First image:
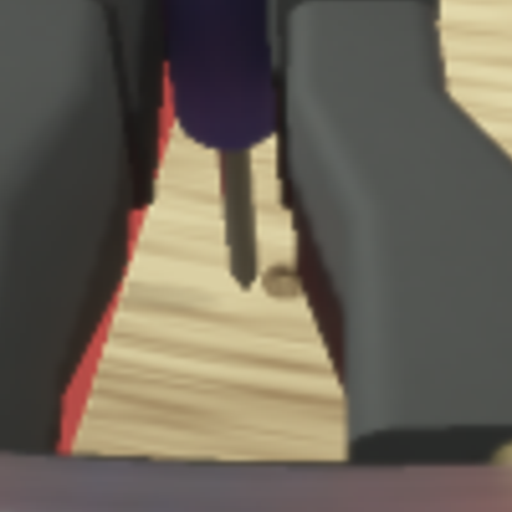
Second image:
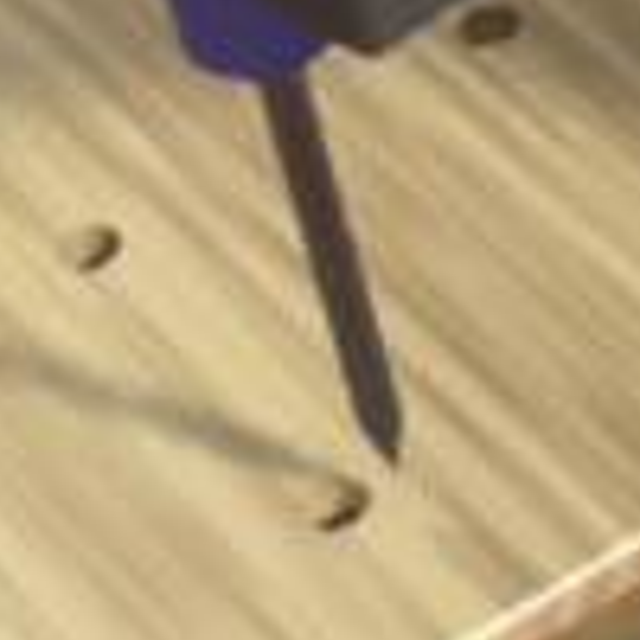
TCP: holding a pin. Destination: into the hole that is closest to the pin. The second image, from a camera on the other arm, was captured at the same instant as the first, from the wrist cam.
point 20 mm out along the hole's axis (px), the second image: (248, 224)
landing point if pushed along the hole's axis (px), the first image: (248, 304)
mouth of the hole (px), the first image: (284, 281)
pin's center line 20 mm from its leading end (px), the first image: (235, 172)
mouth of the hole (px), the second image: (334, 504)

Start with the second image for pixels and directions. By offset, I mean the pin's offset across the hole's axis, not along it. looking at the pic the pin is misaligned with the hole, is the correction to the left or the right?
to the left

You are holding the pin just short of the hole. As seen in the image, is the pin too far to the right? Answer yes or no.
Yes
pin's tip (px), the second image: (395, 467)
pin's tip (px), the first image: (246, 290)
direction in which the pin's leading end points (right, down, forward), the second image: [0.14, 0.66, 0.74]
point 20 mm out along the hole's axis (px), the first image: (272, 163)
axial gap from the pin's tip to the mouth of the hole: 3 mm

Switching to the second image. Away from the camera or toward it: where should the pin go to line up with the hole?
Away from it

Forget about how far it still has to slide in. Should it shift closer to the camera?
No
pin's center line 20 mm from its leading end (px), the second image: (309, 177)

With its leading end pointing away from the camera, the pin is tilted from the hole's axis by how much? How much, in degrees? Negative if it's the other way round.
-1
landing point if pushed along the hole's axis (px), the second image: (405, 502)

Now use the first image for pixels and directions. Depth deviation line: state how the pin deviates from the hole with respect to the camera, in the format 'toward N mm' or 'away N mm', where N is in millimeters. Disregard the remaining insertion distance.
toward 2 mm

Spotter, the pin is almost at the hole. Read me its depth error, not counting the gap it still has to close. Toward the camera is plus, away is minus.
+2 mm
